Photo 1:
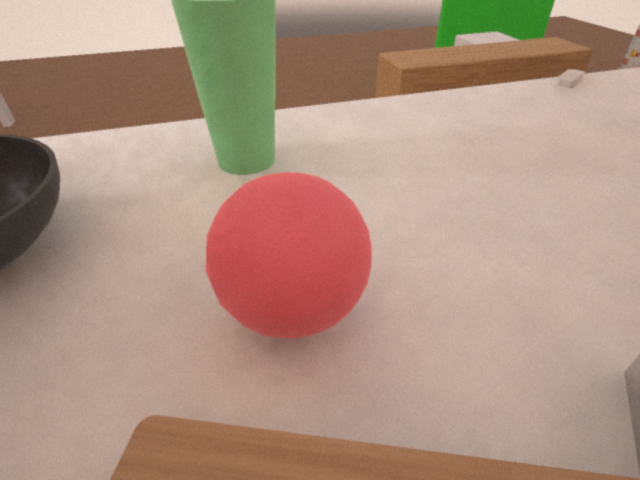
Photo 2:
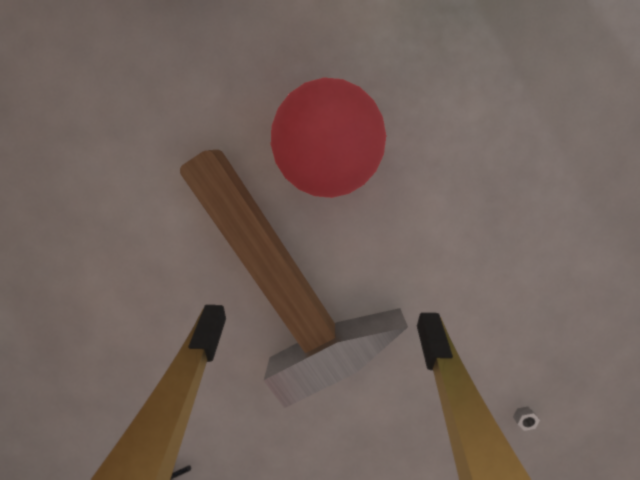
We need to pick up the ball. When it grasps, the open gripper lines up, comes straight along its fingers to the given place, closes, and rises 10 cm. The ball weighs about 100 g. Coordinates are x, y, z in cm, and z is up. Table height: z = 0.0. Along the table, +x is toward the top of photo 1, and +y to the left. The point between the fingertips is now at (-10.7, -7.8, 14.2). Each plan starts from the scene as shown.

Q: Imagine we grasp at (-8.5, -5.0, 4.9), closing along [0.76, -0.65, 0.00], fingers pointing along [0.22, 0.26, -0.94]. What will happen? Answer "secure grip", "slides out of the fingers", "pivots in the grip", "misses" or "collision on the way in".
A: slides out of the fingers

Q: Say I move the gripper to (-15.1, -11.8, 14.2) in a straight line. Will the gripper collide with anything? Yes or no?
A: No
